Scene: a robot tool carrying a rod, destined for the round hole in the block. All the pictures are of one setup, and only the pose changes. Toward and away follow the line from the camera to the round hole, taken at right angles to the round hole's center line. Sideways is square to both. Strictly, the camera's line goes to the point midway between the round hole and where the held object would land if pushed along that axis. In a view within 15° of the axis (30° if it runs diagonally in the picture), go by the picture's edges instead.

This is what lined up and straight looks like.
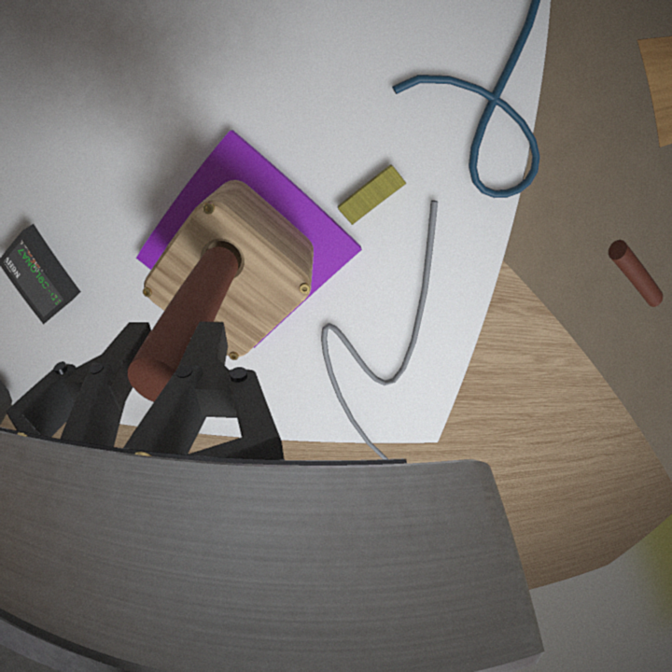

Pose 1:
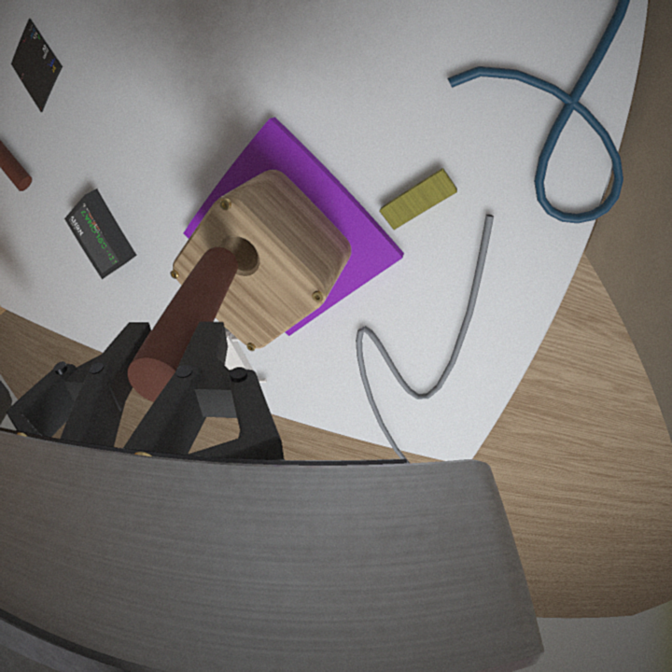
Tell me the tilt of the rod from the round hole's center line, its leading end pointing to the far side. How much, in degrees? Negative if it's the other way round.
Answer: 17

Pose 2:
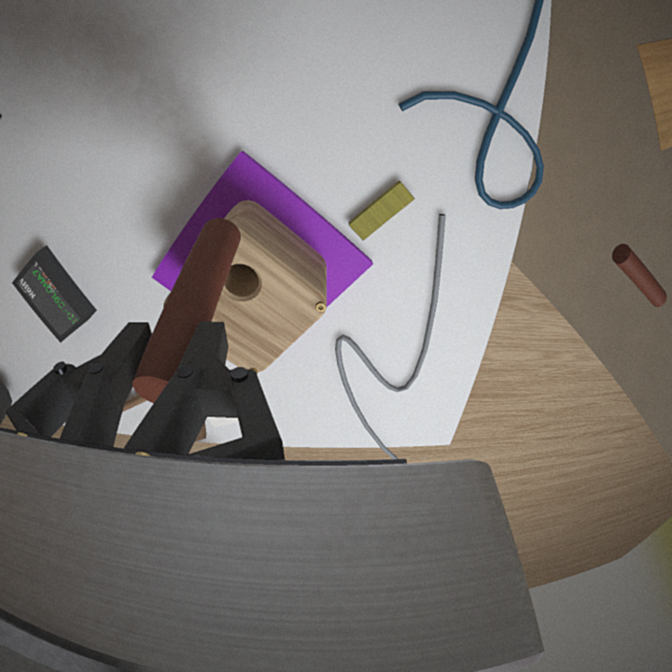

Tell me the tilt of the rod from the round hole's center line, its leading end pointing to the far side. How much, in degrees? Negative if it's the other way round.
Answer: -14

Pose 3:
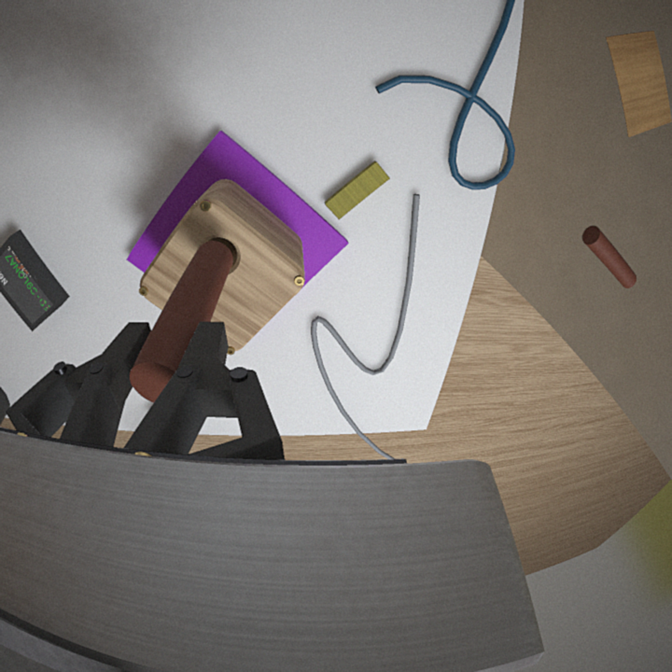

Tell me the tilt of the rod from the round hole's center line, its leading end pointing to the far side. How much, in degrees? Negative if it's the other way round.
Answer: -4

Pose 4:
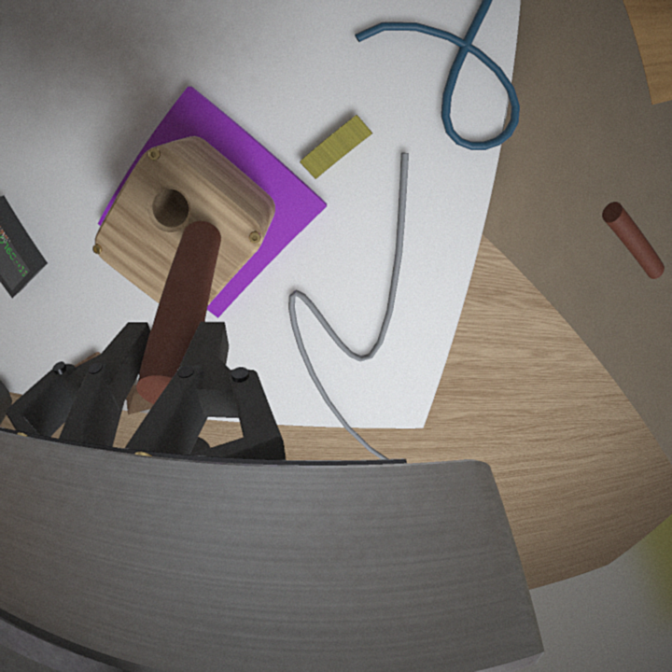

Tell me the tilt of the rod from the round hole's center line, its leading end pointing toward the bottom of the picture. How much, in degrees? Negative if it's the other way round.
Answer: -14

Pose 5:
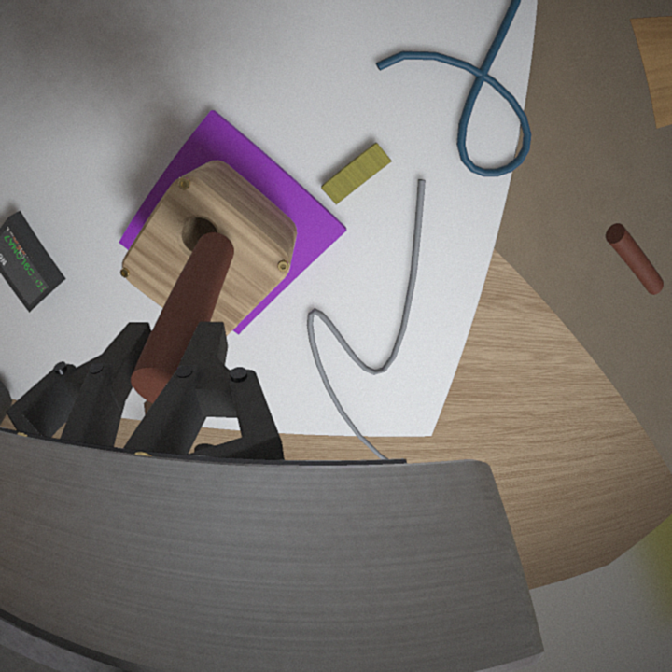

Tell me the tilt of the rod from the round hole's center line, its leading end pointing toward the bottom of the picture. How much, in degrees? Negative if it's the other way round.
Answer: -7

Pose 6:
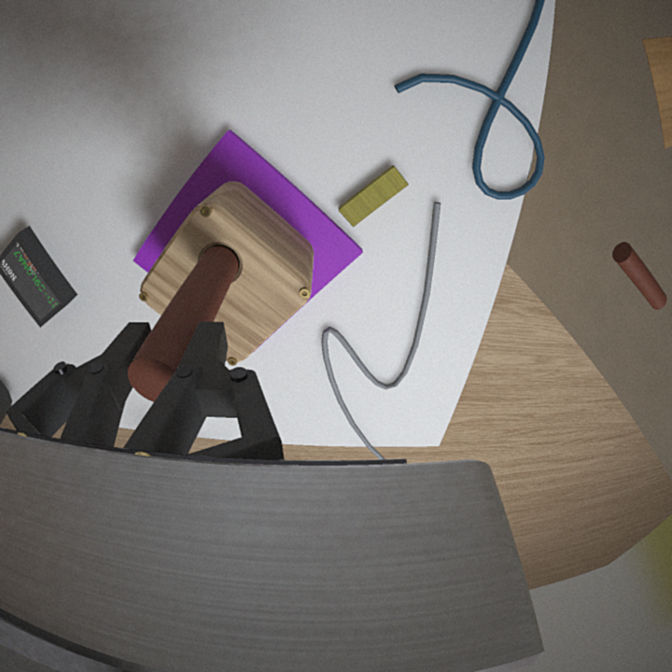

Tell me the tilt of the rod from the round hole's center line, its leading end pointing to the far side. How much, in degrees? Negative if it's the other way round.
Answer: 0
